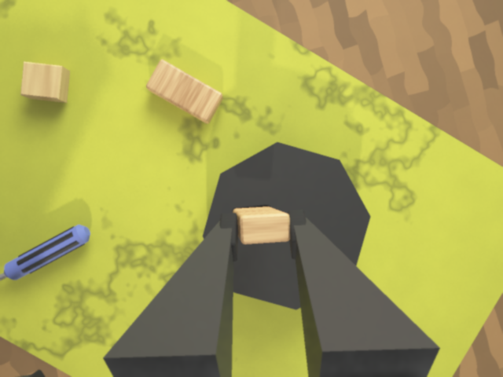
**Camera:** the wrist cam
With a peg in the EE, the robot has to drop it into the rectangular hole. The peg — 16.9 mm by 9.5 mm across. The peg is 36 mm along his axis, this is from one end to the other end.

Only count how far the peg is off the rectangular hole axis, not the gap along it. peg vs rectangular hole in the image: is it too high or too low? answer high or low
high
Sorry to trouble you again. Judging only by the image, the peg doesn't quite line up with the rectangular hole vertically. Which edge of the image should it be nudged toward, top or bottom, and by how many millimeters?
Bottom, 1 mm
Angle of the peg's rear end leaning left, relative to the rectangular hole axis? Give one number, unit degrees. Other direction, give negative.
-5
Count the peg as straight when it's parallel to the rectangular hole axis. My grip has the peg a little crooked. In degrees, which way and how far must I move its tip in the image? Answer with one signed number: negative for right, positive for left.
-5°
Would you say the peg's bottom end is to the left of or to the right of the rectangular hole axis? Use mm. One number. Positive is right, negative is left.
0
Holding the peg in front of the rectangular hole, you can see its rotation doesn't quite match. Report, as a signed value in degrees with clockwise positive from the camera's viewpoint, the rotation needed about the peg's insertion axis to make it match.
-4 degrees
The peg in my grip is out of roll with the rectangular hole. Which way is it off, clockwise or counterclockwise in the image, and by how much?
Clockwise, by 4°.
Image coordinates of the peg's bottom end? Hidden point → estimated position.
[252, 218]
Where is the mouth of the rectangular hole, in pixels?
[252, 217]
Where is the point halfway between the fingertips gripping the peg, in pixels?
[262, 220]
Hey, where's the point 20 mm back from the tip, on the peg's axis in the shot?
[258, 223]
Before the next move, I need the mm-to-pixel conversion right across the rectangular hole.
2.1
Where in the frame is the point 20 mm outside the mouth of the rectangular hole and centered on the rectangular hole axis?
[253, 222]
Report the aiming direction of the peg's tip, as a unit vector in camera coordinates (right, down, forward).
[-0.11, 0.00, 0.99]
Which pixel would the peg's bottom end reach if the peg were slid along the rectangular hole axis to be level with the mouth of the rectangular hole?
[251, 215]
